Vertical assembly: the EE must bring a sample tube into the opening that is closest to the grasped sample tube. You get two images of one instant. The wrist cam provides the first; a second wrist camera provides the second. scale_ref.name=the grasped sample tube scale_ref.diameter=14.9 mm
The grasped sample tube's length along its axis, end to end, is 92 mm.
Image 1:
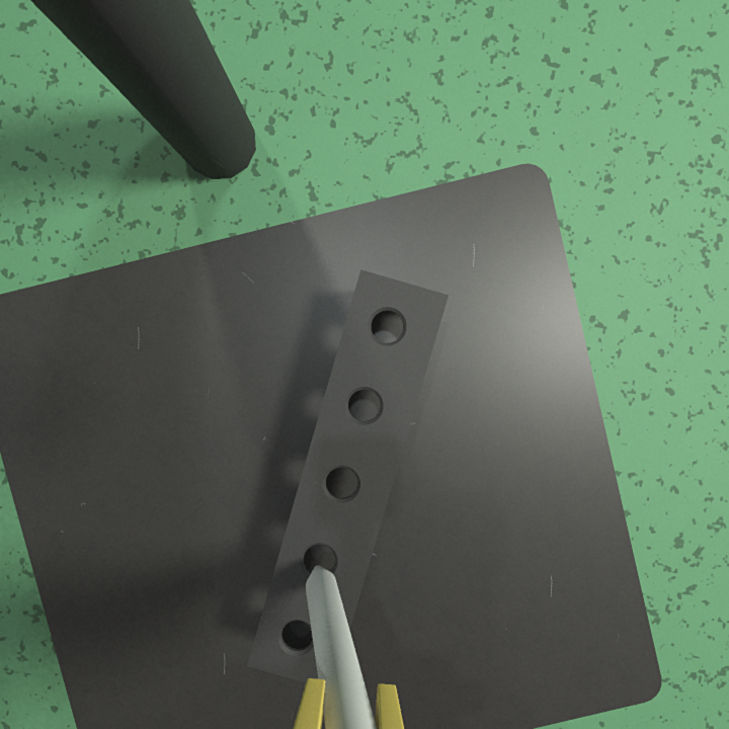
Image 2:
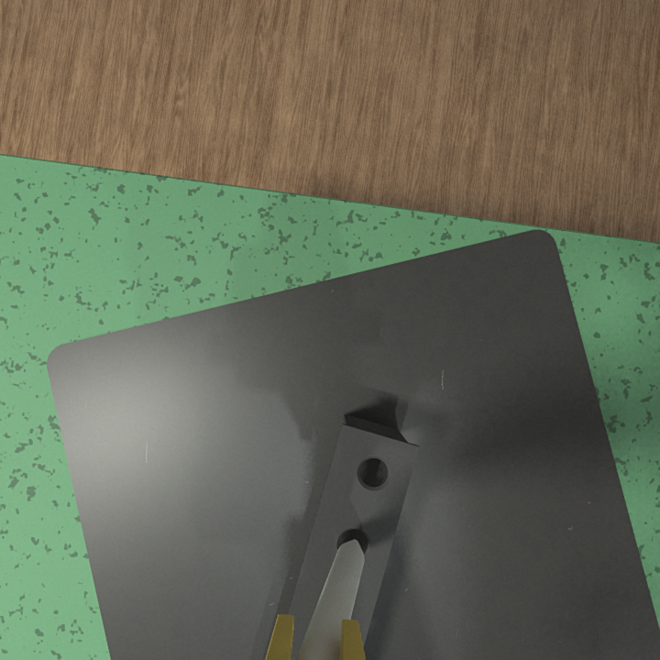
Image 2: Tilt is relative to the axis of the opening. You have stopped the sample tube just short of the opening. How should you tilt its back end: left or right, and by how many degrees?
Right, 14°

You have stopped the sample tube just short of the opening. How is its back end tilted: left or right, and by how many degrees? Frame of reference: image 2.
Left, 14°

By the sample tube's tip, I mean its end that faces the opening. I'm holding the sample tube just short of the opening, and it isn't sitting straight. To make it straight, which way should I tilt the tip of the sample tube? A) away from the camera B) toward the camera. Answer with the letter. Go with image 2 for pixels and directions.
B

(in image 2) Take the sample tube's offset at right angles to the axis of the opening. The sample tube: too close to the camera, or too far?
Too close
